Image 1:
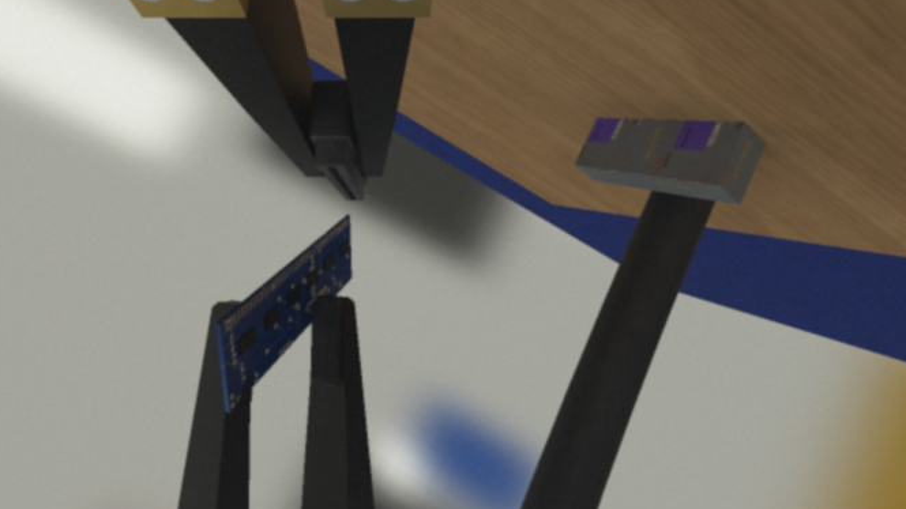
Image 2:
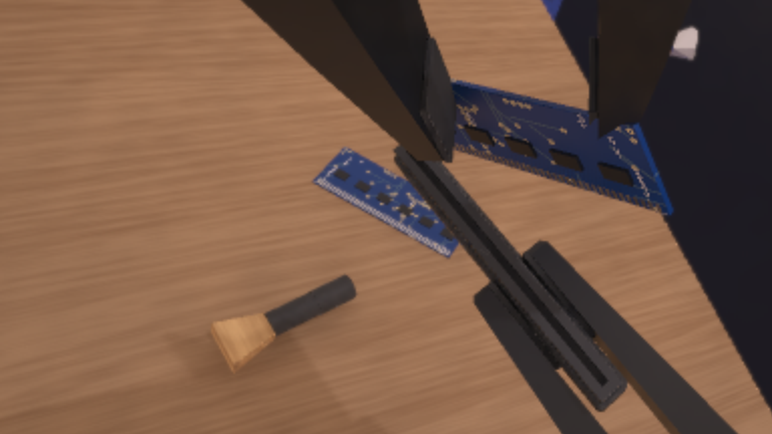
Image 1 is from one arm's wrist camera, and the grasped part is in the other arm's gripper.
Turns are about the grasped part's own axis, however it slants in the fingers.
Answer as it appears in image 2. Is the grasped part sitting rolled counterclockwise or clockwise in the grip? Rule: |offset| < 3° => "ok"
clockwise
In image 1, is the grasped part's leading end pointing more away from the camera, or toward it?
toward
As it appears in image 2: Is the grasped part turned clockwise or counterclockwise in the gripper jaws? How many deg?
31° clockwise
